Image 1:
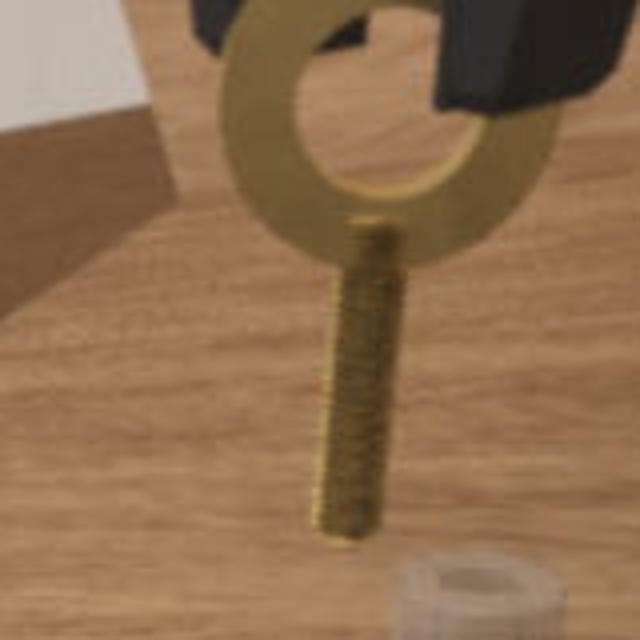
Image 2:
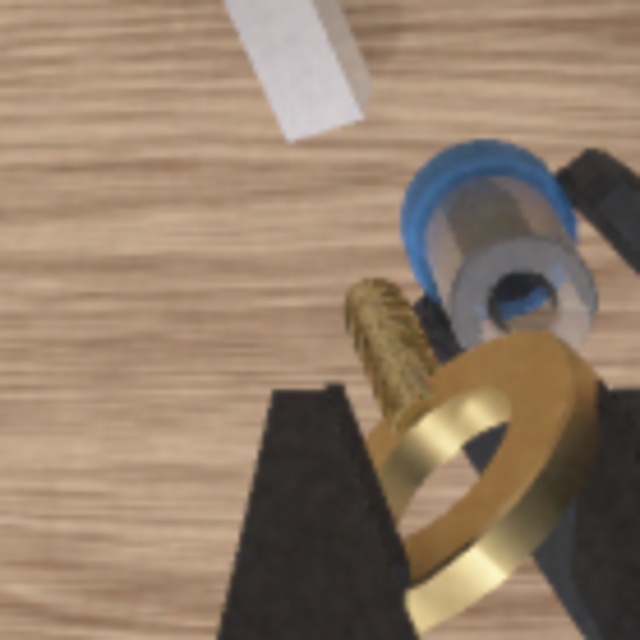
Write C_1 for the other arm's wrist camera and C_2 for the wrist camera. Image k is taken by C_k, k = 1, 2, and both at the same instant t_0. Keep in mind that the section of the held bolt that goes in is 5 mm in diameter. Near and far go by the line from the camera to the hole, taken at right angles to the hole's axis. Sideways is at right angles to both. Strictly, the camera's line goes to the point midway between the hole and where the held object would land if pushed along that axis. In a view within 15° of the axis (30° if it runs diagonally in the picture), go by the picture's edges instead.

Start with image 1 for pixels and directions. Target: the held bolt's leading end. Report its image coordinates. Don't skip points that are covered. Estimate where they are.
(345, 531)
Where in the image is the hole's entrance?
(482, 577)
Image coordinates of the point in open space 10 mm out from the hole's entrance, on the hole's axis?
(493, 431)
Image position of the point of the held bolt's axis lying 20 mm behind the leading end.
(372, 251)
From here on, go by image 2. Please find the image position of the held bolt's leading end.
(374, 307)
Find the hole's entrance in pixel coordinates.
(523, 305)
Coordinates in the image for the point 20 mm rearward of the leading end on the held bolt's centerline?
(422, 414)
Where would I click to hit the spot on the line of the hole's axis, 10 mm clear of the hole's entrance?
(544, 350)
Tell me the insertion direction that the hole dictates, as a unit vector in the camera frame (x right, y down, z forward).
[0.06, -0.24, 0.97]
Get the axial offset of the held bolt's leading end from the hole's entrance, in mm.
0 mm
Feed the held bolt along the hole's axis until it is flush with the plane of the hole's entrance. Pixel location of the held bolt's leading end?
(373, 305)
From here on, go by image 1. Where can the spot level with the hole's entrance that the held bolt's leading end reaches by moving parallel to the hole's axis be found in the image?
(345, 535)
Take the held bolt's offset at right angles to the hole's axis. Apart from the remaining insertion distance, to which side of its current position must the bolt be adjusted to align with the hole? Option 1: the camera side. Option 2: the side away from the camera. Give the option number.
1
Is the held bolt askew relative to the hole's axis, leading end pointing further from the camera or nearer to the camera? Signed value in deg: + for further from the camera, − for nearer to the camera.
+4
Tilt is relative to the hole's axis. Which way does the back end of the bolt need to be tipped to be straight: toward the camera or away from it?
The back end needs to be tipped away from the camera.
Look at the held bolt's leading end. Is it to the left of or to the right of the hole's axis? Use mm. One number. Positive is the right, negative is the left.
-9
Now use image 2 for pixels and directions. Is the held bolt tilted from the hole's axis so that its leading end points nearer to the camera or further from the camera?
nearer
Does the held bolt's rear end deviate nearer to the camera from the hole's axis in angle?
no
